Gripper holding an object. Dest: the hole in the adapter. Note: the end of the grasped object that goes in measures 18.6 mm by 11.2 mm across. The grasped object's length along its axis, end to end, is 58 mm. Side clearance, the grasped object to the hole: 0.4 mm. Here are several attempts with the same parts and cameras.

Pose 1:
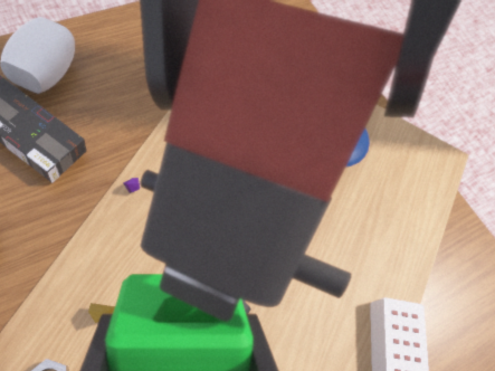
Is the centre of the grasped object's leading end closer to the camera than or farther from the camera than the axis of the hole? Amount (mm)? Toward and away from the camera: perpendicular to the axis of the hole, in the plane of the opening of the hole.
Closer, 2.0 mm

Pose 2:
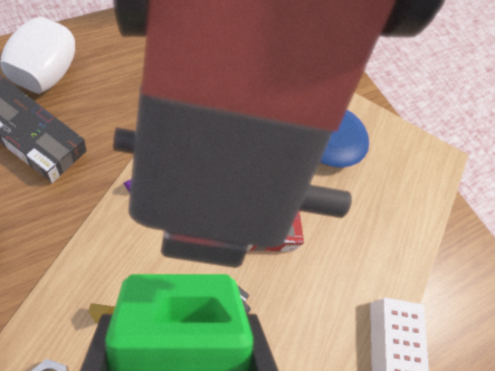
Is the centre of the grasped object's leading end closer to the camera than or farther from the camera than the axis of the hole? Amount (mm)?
Farther, 0.2 mm
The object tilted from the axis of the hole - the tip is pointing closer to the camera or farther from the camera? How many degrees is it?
Farther, 11°

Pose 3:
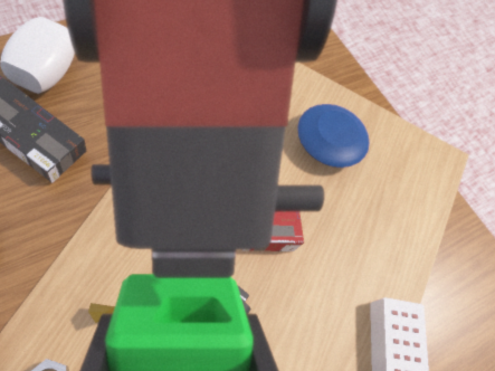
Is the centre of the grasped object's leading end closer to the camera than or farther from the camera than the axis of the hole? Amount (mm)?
0.0 mm
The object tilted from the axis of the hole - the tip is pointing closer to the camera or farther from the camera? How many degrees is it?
0°

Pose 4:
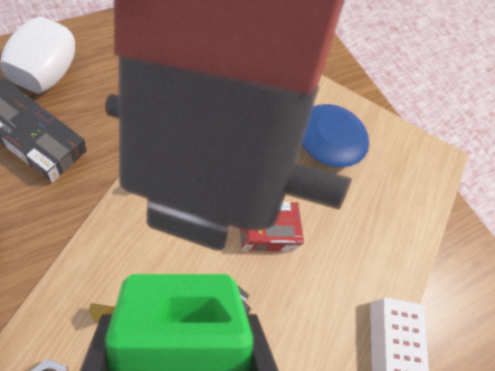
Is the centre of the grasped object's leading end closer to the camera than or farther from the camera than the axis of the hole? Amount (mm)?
Closer, 0.2 mm
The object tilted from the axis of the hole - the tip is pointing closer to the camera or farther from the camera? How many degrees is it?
Farther, 11°

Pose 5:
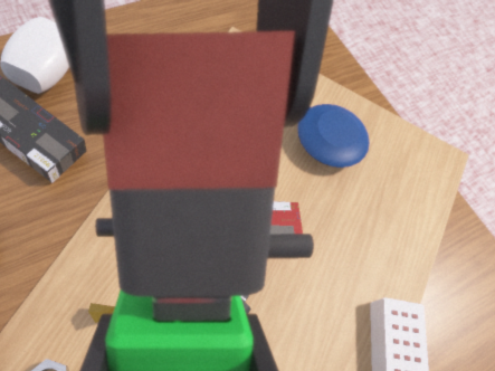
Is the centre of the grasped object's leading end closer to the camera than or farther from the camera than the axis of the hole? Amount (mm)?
0.0 mm
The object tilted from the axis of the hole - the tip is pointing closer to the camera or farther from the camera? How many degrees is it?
0°
